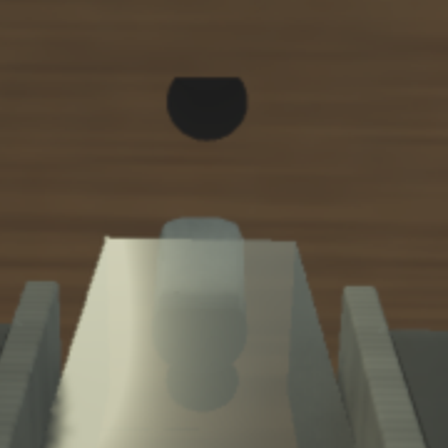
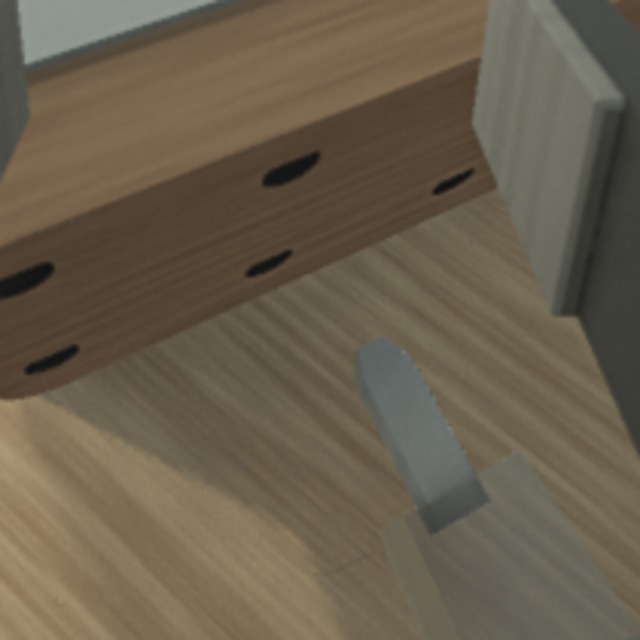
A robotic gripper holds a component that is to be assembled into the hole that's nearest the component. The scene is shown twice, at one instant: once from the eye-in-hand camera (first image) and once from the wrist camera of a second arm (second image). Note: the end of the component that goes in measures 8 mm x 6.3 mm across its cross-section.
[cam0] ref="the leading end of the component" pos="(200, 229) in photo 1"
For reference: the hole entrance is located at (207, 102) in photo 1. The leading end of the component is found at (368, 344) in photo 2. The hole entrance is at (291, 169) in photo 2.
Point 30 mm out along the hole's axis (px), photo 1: (206, 207)
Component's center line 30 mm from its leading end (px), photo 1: (198, 388)
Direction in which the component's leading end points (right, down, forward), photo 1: [0.01, -0.51, 0.86]
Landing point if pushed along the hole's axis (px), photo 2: (284, 185)
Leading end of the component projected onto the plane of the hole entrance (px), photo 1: (202, 143)

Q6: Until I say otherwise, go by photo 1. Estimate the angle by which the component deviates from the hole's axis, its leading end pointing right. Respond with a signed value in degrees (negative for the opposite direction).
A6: -0.1

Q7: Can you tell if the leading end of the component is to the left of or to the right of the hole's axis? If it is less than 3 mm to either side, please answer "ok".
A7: ok

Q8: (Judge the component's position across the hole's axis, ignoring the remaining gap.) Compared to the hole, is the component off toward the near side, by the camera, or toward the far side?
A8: Toward the far side, 5 mm.

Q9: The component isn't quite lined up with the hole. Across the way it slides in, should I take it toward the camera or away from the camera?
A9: toward
